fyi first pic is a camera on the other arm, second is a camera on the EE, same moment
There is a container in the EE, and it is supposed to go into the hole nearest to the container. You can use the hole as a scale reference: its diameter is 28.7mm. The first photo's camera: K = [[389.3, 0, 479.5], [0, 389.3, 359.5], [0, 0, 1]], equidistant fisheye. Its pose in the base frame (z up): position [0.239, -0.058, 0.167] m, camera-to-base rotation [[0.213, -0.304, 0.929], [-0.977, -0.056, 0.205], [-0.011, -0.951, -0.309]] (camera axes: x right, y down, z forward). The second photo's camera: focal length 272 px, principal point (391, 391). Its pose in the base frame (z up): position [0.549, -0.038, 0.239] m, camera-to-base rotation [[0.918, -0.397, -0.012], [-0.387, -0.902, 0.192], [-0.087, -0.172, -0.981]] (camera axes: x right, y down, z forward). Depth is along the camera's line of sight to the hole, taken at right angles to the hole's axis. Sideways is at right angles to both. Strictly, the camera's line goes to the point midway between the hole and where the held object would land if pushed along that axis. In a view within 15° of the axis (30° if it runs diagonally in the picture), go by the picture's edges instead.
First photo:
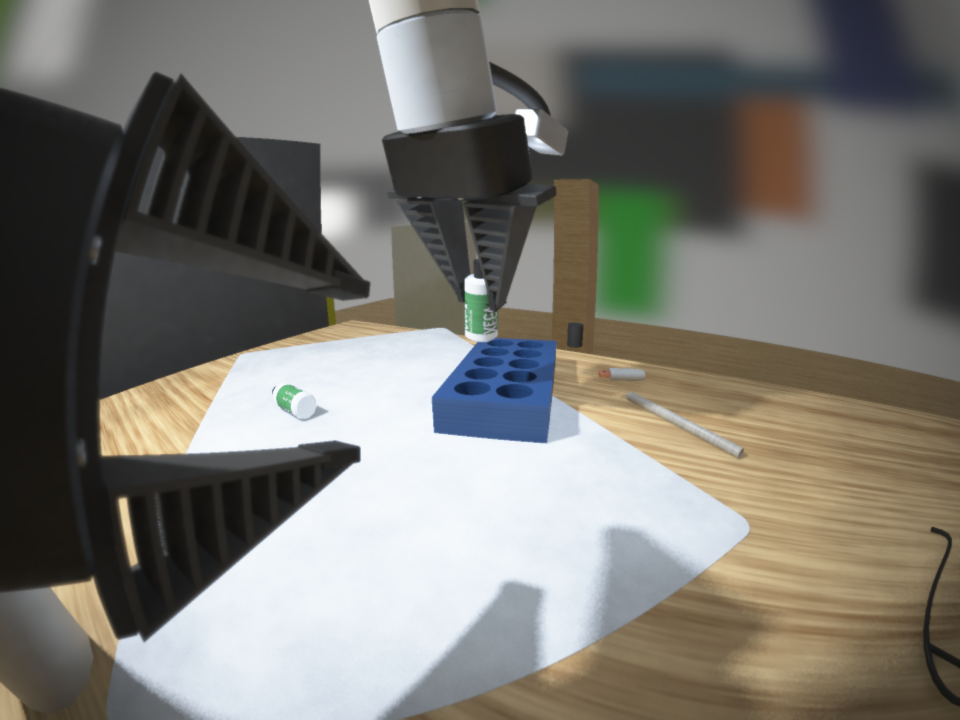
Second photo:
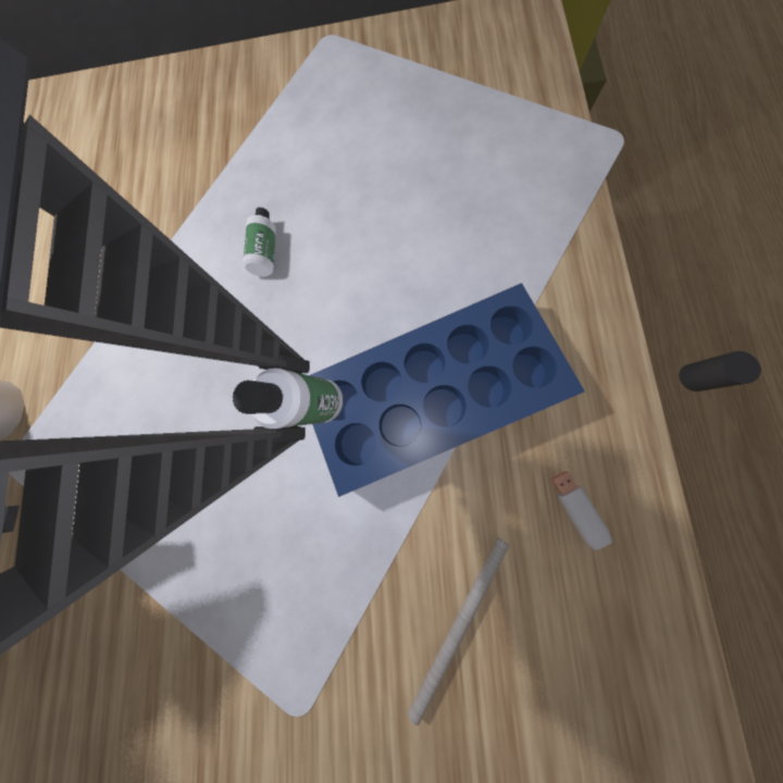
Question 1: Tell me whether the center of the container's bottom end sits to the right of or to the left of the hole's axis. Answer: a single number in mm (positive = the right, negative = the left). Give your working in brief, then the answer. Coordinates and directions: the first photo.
Leading end at (481, 336), hole at (472, 388)
Gap along the axis ≈ 41.0 mm
Pushed straight in, it lands at (481, 388)
Its miss has a component of 9.6 px to the right
Scale that way ≈ 1.3 px/mm
Offset = 9.6 / 1.3 = 7.4 mm
So: 7.4
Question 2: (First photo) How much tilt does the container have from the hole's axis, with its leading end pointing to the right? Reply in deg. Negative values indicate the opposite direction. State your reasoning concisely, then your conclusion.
Leading end at (481, 336)
30 mm back along its center line: (481, 297)
If it were straight, that would be at (481, 296)
The difference has a component of 0.6 px to the right
At about 1.4 px/mm, that's 0.6 / 1.4 = 0.4 mm
Its tail end leans asin(0.4 / 30) = 1° that way, so its leading end points to the left
So: -1
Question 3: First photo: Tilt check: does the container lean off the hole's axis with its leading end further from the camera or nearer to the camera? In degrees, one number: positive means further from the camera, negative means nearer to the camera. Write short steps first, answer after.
If it were straight, the container would be seen about 75° from end-on
It's seen about 66° from end-on
Its tail end leans 75 - 66 = 9° nearer to the camera, so its leading end points further from the camera
So: 9
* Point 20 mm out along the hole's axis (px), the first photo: (471, 363)
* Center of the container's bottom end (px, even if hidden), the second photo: (323, 400)
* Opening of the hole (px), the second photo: (338, 400)
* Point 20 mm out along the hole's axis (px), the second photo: (329, 395)
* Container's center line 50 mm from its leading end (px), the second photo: (261, 397)
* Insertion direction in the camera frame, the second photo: [0.09, 0.17, 0.98]
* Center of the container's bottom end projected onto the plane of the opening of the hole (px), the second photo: (343, 409)
